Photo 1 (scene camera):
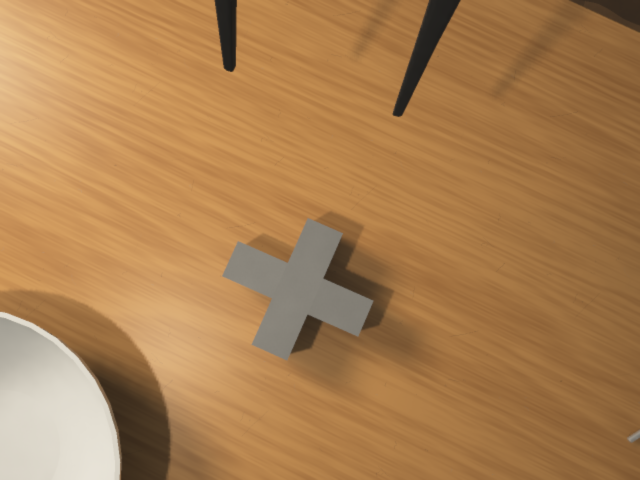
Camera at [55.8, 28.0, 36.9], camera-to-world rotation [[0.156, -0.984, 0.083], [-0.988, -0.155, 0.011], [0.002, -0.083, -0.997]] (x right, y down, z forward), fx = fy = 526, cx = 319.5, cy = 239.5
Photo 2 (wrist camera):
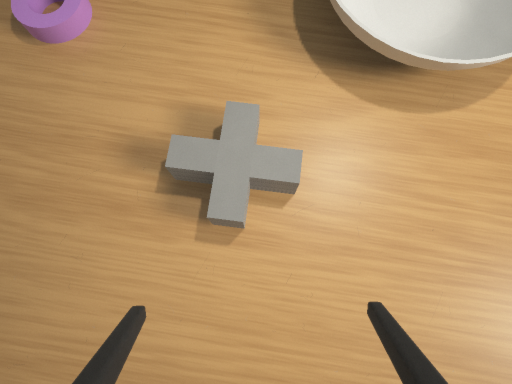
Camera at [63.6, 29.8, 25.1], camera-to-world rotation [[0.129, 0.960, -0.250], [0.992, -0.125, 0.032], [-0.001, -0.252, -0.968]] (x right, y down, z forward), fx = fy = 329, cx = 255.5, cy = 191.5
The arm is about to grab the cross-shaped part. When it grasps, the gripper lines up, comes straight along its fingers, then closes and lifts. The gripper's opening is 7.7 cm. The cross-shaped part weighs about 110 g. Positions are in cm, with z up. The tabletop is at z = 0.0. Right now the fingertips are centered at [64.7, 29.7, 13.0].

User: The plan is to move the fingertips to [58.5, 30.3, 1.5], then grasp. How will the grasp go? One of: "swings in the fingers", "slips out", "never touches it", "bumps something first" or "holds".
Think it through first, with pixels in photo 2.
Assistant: Open fingertips: [200, 206] and [306, 205]
Their height above the table: 1.5 cm
Way in: clear.
The fingers overlap it by 2.1 cm from their tips.
Width at the pads: 2.5 cm
Once gripped, the pads press on it head-on.
Weight: about 110 g
Center of mass: [235, 165]
The pads can hold that.
Answer: holds

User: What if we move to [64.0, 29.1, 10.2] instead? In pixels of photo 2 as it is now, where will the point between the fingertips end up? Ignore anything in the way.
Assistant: [241, 289]

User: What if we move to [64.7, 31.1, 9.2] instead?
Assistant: [286, 298]
